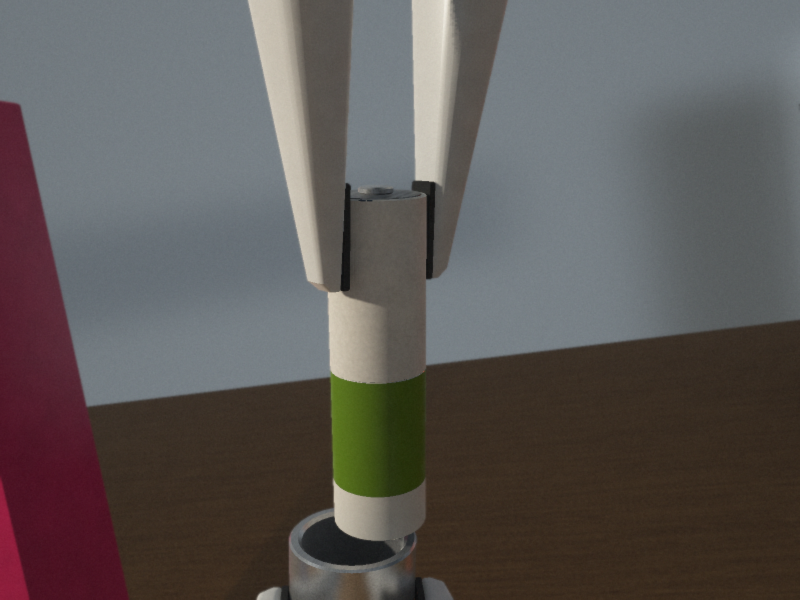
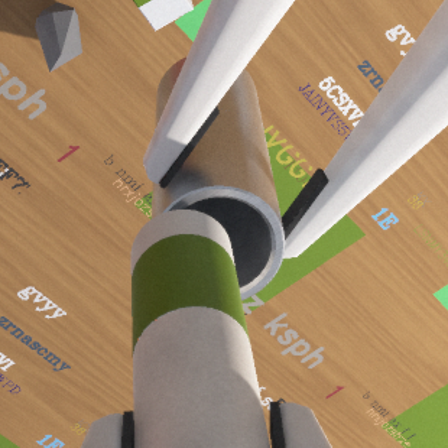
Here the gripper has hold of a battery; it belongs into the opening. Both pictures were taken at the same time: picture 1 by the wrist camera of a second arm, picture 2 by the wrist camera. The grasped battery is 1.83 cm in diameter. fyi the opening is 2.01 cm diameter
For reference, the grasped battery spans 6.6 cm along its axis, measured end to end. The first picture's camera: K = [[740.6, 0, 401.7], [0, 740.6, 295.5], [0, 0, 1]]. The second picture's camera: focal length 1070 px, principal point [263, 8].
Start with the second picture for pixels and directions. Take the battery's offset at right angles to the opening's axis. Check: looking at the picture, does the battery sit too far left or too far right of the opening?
Too far left
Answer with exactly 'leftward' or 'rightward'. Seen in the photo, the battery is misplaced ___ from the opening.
leftward
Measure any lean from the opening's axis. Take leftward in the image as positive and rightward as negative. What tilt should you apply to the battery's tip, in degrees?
-3°
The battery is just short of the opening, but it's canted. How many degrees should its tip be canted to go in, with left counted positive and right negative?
-3°
